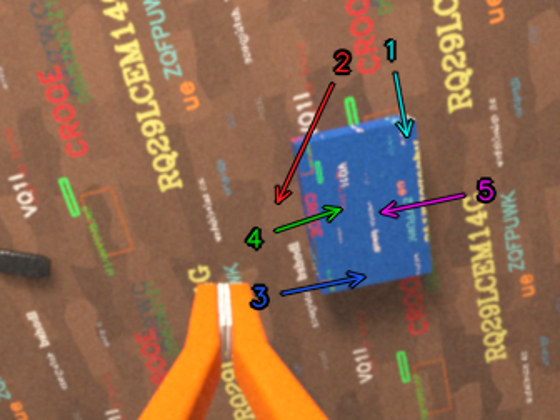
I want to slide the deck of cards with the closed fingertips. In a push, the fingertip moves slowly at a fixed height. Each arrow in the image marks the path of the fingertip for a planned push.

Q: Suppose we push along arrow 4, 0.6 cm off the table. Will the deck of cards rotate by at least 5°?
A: No.
